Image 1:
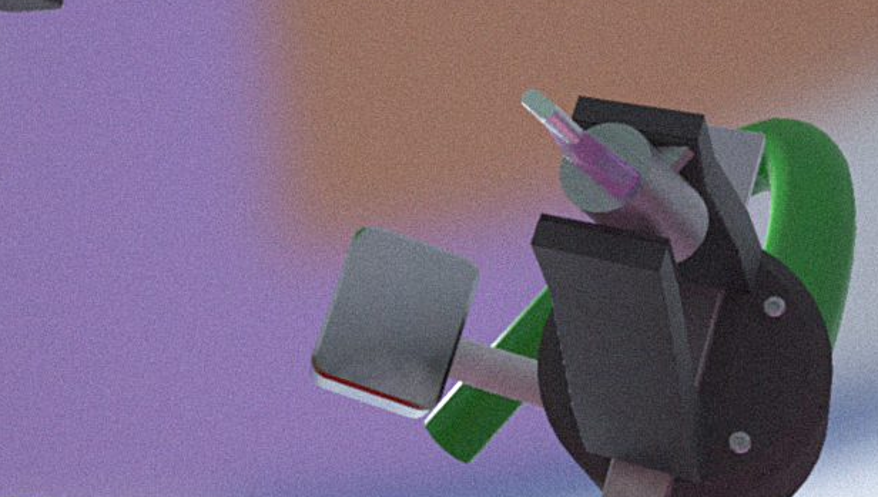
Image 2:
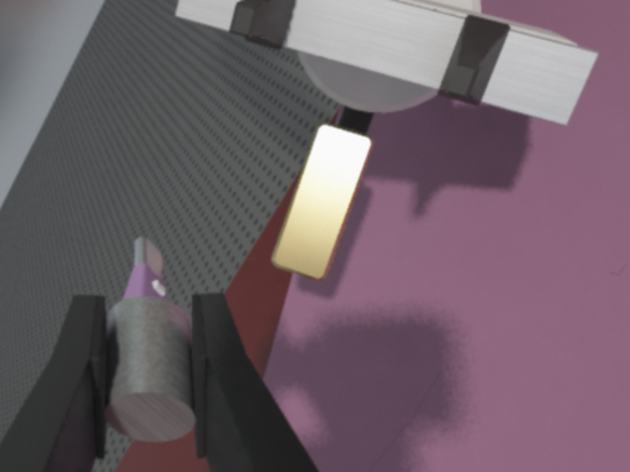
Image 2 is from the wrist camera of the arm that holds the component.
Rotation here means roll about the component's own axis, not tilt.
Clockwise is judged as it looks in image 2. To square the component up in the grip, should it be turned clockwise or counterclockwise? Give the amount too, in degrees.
31° clockwise
